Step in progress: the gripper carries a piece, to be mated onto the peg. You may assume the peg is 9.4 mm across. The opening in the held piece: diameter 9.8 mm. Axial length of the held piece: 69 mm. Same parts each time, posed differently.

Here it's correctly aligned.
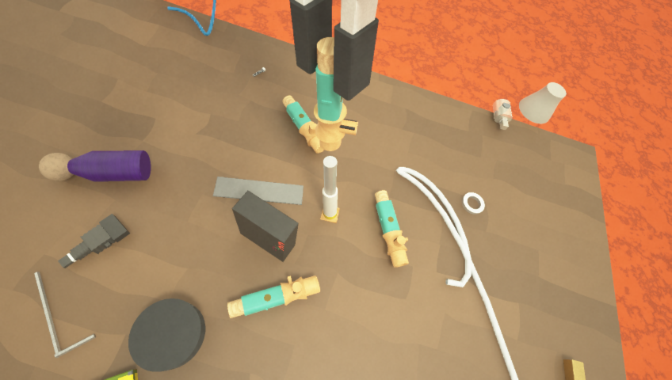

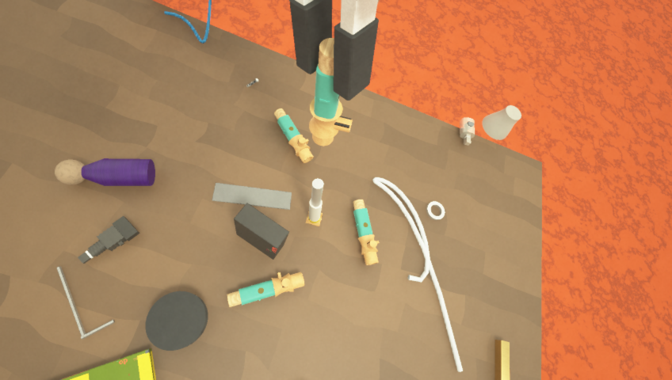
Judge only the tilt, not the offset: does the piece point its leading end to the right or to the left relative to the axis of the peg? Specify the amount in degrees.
0°
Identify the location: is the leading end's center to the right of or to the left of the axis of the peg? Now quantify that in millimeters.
0 mm
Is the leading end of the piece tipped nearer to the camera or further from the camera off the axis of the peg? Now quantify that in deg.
0°
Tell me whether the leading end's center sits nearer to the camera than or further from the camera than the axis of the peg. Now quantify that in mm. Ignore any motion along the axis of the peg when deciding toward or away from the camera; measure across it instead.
0 mm

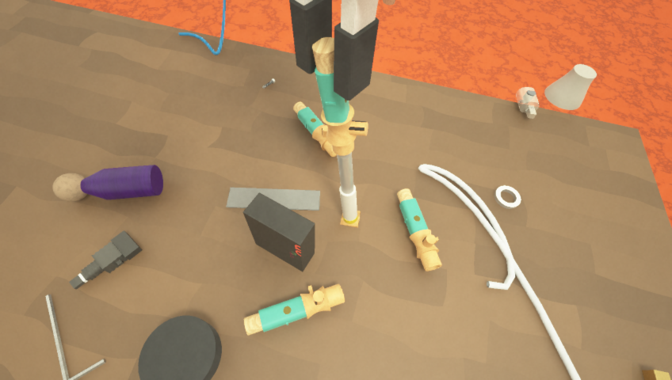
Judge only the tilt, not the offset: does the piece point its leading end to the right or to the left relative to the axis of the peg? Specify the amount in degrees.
3° right
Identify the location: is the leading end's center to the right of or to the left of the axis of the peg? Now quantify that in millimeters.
0 mm
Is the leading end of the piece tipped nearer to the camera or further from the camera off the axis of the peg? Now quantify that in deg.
0°
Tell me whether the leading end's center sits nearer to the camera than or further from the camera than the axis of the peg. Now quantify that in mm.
0 mm

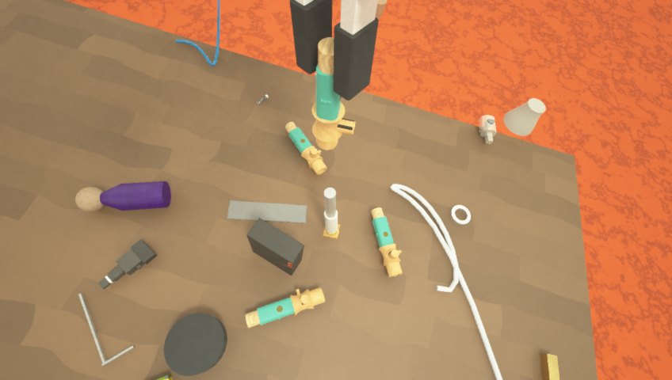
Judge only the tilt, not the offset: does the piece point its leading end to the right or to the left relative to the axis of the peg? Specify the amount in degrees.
3° left
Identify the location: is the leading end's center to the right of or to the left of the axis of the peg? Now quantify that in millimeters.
0 mm
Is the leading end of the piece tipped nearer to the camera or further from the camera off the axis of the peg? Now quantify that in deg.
0°
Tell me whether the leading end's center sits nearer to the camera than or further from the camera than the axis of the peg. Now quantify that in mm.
5 mm further

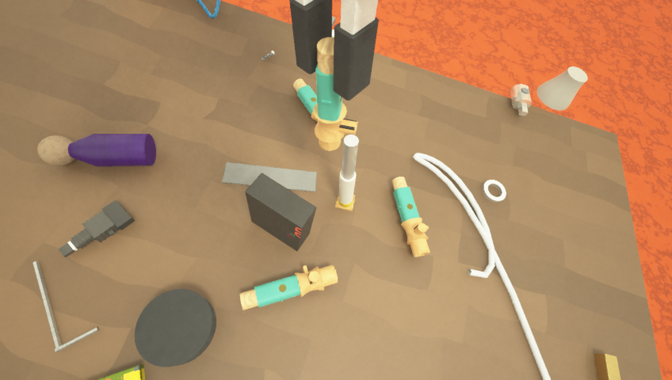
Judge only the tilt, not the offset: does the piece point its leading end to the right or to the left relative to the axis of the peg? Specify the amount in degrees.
0°
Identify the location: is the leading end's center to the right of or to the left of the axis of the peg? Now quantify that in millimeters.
13 mm left
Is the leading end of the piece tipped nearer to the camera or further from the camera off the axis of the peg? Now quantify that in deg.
0°
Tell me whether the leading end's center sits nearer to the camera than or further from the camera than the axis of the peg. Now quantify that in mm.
4 mm nearer

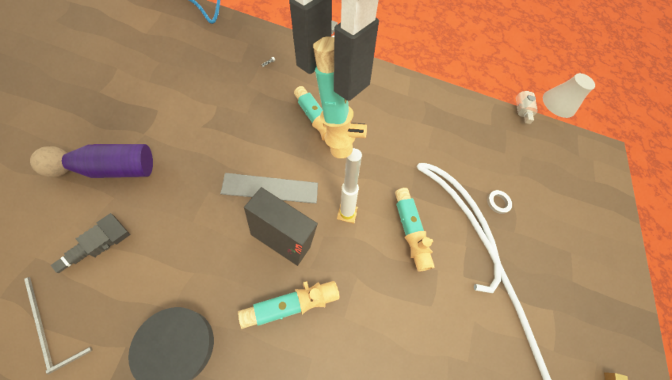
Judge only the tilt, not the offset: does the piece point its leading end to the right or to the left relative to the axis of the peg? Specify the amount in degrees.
8° right
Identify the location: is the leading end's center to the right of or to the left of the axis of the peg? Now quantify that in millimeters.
8 mm left
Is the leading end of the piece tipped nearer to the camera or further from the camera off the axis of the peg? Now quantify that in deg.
6° nearer
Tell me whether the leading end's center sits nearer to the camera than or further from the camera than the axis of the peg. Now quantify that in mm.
2 mm further

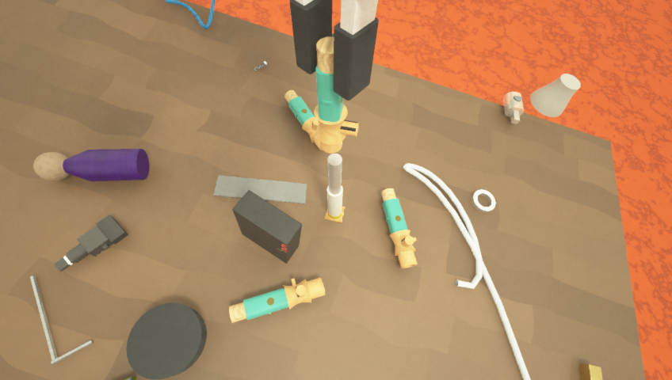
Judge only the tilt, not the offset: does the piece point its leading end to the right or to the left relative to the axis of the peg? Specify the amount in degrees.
0°
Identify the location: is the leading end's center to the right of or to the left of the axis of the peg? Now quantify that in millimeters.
2 mm left
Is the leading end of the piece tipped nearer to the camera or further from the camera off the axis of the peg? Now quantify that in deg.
3° nearer
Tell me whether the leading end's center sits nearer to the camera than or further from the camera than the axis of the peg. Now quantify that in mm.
3 mm further
